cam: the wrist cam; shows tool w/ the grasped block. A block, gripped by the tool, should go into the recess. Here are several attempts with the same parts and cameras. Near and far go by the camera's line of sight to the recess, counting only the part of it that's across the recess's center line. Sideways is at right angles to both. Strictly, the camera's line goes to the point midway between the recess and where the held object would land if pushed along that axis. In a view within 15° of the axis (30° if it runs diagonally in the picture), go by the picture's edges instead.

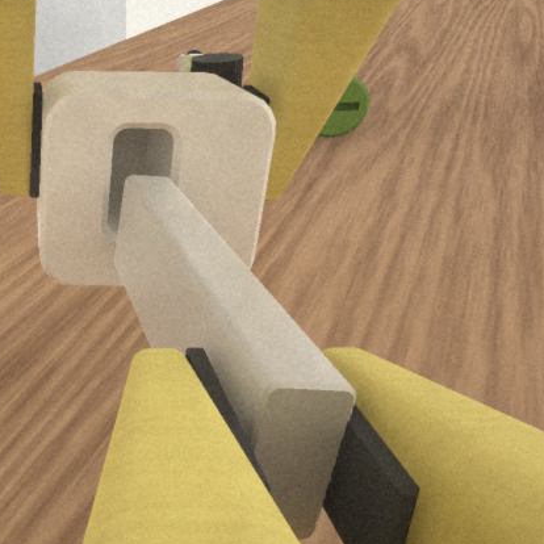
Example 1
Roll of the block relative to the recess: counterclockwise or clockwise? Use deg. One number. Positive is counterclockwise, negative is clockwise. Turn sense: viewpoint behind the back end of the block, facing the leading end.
-3.1
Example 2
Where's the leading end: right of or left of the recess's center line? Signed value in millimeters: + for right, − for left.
-3.2
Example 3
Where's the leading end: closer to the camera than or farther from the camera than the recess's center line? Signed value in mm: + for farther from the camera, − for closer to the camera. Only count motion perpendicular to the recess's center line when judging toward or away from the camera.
6.5
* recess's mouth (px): (140, 185)
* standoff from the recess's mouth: 1.9 mm

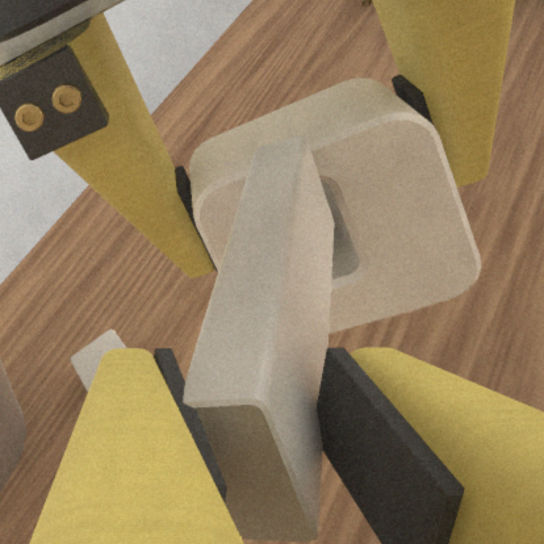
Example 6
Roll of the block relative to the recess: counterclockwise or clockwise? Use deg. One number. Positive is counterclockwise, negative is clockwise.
-3.1
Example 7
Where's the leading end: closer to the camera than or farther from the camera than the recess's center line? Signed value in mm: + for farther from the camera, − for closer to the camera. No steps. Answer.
-13.1
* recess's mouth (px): (314, 237)
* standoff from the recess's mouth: 3.5 mm

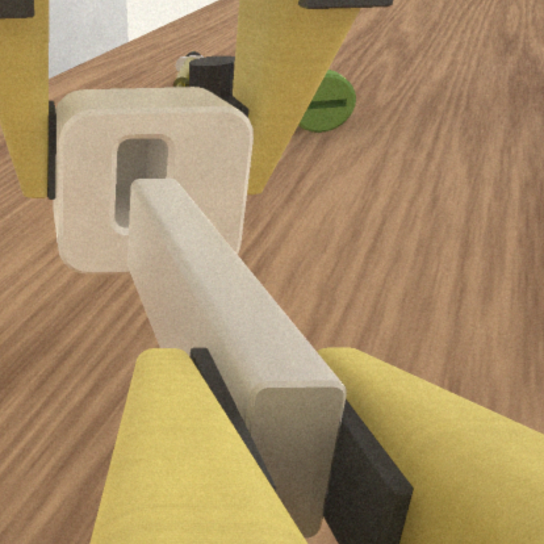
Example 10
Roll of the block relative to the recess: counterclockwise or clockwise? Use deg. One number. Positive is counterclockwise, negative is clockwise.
0.0
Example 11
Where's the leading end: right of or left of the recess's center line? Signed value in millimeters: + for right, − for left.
-2.0
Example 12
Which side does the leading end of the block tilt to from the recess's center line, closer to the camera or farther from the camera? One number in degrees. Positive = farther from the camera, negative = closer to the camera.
0.3
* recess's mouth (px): (141, 186)
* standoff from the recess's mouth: 25.8 mm

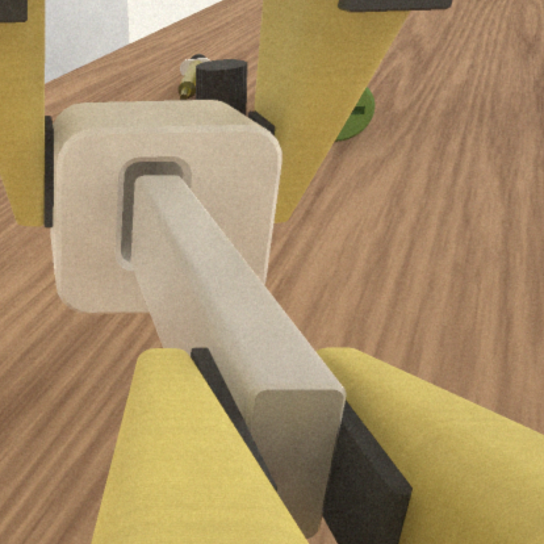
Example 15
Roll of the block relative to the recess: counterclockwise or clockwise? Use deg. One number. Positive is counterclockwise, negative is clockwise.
0.0
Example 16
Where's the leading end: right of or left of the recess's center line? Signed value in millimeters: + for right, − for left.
0.0
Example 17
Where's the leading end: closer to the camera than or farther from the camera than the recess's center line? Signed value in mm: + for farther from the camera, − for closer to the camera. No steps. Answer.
0.0
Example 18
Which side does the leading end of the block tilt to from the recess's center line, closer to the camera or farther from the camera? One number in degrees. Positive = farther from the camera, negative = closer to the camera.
0.0
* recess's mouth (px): (152, 215)
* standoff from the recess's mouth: 3.5 mm

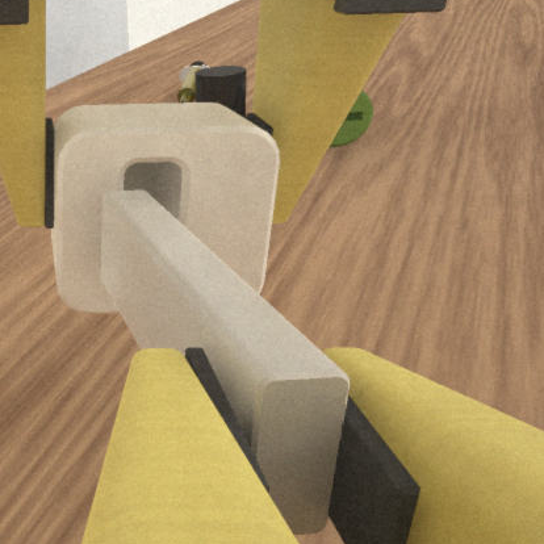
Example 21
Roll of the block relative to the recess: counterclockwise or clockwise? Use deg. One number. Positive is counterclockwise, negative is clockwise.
0.0
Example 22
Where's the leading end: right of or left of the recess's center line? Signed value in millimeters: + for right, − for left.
-7.0
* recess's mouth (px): (152, 215)
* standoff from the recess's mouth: 5.4 mm
